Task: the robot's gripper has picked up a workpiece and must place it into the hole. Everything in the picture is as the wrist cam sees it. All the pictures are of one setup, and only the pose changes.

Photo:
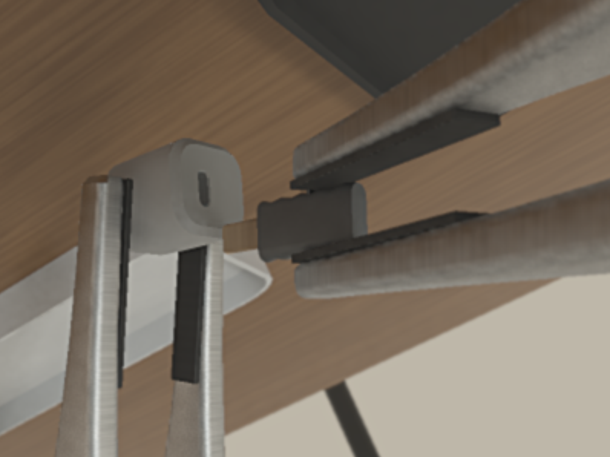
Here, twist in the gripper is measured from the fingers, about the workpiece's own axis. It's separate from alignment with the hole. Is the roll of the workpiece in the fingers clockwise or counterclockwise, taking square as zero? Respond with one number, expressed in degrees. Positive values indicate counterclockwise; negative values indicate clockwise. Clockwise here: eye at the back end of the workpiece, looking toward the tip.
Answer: 0
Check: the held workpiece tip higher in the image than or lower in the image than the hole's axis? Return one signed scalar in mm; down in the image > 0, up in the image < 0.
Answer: 10.9
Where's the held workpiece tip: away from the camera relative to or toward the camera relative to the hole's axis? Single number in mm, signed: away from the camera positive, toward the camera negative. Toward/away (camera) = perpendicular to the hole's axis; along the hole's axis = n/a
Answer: 1.1
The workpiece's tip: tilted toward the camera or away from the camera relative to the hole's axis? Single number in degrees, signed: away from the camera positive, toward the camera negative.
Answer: 1
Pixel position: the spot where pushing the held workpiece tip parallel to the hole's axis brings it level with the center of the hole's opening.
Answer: [222, 240]

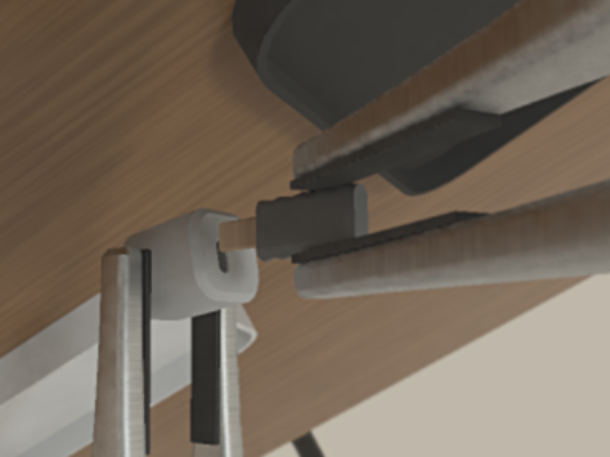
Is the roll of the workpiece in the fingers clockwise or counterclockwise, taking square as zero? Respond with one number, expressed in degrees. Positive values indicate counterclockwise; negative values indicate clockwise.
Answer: 0
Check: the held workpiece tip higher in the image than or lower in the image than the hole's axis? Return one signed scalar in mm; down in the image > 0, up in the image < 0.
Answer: -3.4
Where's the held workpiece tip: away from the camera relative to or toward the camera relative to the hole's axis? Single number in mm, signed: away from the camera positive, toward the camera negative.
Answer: -1.7
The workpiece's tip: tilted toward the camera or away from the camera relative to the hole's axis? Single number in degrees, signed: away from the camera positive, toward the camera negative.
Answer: 3
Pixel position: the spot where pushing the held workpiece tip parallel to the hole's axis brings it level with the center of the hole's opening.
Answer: [212, 240]

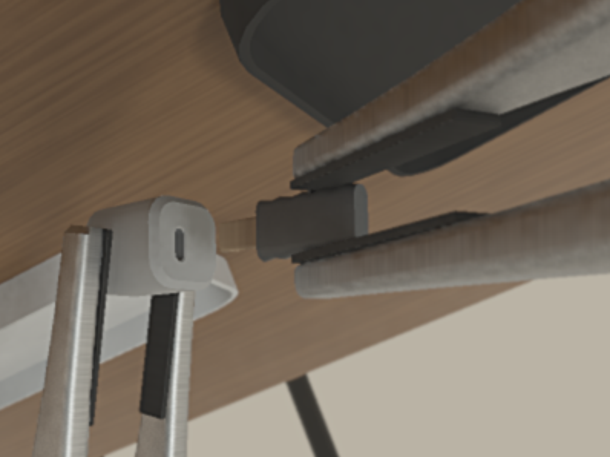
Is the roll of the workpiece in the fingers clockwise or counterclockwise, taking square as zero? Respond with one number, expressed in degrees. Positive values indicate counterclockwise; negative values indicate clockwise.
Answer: 0
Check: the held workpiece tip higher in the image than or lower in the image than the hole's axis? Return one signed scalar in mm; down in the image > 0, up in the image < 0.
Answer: 0.0
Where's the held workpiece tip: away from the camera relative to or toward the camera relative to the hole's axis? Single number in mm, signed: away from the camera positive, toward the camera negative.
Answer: 0.0
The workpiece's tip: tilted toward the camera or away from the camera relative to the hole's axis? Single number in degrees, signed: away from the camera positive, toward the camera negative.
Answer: 0
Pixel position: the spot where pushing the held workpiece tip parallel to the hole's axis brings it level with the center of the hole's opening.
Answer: [180, 244]

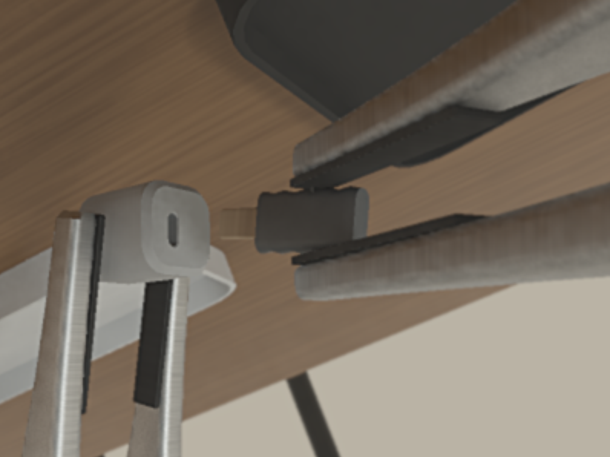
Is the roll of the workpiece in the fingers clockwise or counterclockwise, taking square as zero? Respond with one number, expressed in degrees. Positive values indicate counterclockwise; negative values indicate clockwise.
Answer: 0
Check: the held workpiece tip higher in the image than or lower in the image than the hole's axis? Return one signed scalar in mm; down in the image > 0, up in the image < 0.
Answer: 0.6
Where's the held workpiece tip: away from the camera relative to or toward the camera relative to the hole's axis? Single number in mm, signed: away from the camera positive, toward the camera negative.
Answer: 2.3
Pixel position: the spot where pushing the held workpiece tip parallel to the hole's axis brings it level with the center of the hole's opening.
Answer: [181, 231]

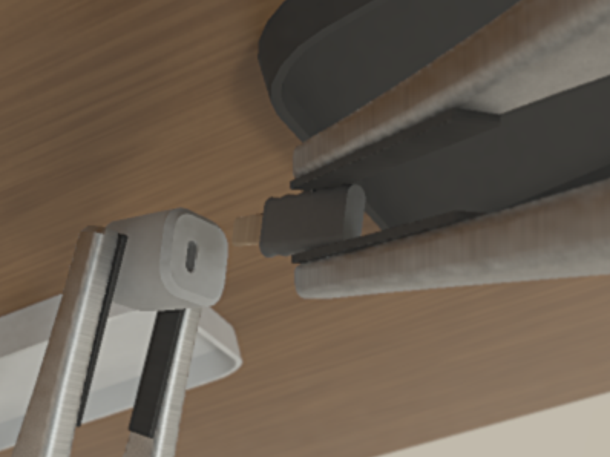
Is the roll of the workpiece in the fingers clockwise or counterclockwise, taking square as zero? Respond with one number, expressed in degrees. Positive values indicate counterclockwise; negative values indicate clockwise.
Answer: -8
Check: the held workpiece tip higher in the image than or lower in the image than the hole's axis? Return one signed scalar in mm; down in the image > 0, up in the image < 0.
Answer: -3.6
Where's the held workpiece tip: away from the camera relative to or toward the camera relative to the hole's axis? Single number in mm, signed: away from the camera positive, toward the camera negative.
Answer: 1.5
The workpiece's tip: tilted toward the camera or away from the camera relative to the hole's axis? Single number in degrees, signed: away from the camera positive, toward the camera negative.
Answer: 12
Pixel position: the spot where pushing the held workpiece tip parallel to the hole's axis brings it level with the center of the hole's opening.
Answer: [194, 238]

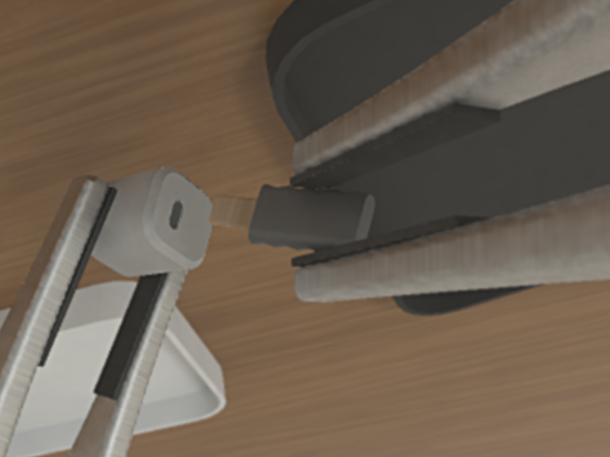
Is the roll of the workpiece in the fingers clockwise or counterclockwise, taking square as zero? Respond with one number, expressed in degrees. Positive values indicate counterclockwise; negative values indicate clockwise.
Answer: -13
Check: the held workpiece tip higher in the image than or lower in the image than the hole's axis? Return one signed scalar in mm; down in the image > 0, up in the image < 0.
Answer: 0.6
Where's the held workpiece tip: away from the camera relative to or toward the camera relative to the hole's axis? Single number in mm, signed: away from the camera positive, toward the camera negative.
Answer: -7.2
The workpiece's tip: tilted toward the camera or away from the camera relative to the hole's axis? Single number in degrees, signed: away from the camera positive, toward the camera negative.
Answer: -5
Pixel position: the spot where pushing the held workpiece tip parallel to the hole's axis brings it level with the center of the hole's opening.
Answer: [154, 221]

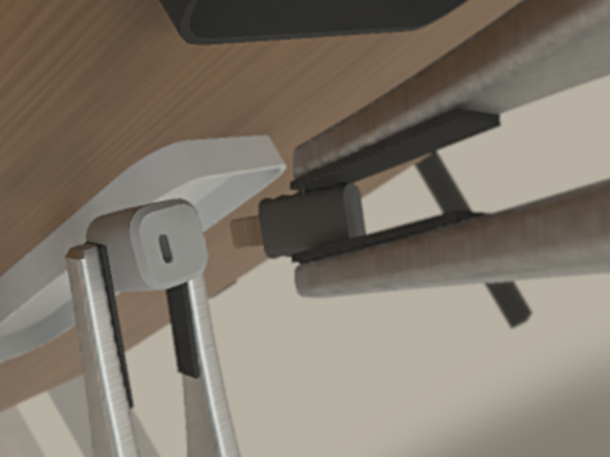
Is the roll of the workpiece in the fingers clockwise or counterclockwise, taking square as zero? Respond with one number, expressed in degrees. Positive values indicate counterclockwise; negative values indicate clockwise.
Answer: 13
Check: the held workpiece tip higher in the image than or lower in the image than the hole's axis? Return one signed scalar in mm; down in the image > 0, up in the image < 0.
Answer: -1.1
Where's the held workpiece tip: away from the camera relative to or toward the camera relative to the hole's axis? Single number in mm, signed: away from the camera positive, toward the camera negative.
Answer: -0.8
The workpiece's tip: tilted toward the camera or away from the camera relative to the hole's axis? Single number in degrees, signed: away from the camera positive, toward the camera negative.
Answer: 0
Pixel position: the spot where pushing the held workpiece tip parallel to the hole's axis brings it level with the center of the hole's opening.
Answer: [162, 243]

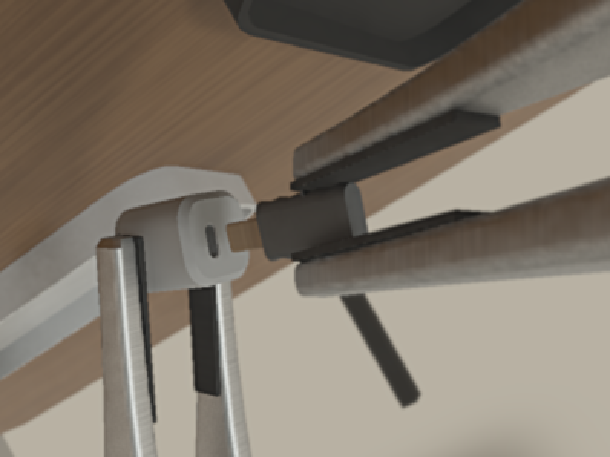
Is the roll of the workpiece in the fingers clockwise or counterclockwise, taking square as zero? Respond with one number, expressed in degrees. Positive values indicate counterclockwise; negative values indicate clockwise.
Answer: 17
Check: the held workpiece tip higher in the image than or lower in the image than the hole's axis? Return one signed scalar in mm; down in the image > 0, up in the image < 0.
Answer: 0.1
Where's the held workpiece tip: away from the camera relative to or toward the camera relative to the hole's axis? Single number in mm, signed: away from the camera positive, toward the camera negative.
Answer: -1.7
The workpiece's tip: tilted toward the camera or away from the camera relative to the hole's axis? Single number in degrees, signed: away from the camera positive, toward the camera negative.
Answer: 5
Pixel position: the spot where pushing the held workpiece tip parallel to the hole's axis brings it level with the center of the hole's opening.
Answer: [207, 242]
